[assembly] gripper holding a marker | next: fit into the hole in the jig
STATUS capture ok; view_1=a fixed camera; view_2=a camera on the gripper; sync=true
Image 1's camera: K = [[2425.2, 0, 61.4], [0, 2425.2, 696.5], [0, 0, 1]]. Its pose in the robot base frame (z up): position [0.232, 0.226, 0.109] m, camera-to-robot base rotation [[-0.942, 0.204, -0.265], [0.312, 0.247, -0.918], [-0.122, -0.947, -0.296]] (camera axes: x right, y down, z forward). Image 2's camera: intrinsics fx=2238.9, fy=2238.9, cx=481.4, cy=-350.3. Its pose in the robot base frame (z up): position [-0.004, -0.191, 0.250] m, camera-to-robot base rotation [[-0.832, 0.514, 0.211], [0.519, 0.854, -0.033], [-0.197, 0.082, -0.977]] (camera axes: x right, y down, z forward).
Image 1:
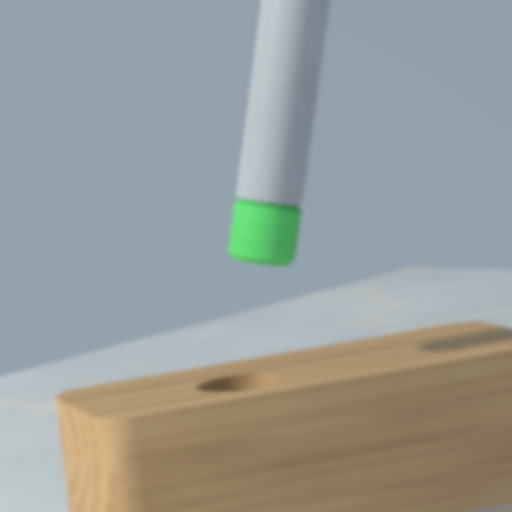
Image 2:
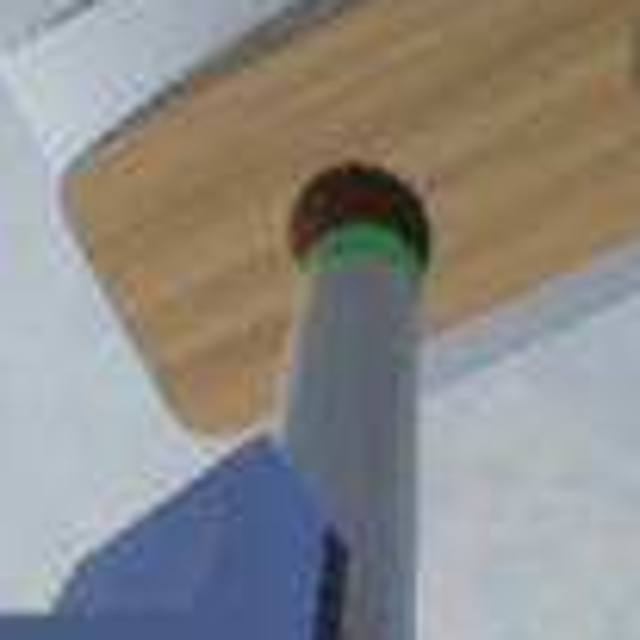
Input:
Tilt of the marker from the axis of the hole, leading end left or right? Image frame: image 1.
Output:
left

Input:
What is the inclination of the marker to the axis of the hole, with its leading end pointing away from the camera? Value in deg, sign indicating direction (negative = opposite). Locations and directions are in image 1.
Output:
-3

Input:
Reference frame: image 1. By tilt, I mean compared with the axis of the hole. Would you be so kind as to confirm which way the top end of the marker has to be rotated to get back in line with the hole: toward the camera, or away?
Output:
Toward

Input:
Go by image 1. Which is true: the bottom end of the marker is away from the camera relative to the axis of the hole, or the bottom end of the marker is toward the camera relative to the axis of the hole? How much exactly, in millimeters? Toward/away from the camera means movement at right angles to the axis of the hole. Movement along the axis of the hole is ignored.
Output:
away, 1.6 mm

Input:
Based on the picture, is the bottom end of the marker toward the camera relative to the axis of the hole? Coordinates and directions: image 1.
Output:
no
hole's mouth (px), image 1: x=240, y=382
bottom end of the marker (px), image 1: x=261, y=262
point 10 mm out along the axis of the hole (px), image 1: x=234, y=324
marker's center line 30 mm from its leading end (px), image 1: x=285, y=78
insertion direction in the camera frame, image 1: [0.12, 0.95, 0.30]
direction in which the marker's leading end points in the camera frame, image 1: [-0.11, 0.96, 0.27]
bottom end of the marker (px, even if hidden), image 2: x=361, y=282
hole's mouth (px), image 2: x=360, y=234
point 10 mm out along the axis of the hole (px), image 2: x=334, y=269
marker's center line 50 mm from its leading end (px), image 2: x=339, y=482
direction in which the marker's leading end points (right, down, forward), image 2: [-0.02, 0.00, 1.00]
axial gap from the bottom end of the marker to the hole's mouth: 19.5 mm
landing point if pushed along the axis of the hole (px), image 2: x=409, y=213
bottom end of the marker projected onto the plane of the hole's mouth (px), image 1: x=272, y=377

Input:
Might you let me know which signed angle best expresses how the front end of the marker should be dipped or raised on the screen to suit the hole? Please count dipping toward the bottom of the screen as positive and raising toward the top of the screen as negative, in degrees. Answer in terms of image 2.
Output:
-5°

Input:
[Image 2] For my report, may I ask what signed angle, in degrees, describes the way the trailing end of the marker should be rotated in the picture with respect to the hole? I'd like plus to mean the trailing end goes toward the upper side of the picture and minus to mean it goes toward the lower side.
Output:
-5°

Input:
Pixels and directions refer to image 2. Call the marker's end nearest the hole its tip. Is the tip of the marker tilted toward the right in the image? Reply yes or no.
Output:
no
